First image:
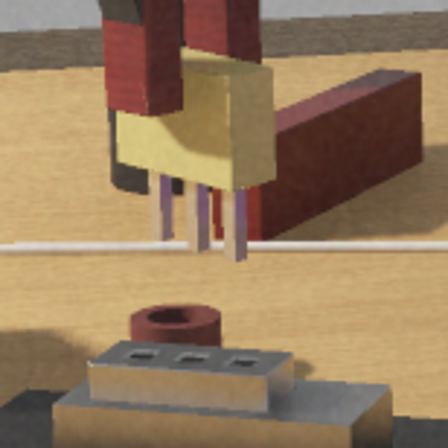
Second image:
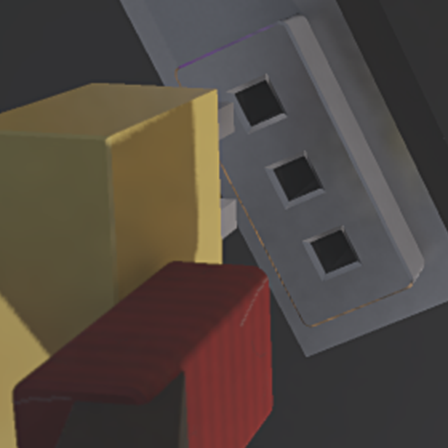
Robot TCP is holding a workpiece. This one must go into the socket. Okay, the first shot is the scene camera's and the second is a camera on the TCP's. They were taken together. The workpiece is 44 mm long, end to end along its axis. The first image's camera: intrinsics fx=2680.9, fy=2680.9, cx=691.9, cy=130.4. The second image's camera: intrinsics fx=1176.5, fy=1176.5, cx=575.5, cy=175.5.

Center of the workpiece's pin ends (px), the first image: (198, 249)
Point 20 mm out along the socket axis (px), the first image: (188, 272)
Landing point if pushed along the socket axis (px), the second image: (287, 162)
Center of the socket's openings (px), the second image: (295, 179)
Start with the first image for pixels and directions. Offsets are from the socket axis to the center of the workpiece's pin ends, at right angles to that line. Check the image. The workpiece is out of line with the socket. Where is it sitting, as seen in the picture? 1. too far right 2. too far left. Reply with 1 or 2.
1
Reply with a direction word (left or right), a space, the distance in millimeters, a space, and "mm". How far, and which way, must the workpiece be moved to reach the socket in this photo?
left 2.5 mm
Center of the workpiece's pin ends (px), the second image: (221, 212)
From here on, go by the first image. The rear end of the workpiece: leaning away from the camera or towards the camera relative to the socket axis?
Towards
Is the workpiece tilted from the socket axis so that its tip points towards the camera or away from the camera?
Away
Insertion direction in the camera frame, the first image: [-0.01, 0.98, 0.22]
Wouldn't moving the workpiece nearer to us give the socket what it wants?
No
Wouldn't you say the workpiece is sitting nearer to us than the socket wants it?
Yes
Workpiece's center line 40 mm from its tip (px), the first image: (192, 74)
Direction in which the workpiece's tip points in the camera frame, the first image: [-0.01, 0.97, 0.25]
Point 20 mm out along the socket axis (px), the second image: (246, 220)
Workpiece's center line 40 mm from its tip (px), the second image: (65, 328)
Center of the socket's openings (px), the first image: (191, 357)
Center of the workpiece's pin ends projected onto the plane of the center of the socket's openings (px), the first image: (202, 358)
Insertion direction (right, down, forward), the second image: [0.08, -0.25, 0.96]
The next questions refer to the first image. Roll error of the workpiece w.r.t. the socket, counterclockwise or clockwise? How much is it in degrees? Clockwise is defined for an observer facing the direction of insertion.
Clockwise, 26.2°
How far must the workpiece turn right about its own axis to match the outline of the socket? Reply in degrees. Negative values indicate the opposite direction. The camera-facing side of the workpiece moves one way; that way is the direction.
26.2
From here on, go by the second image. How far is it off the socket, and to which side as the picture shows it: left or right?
0.9 mm to the left
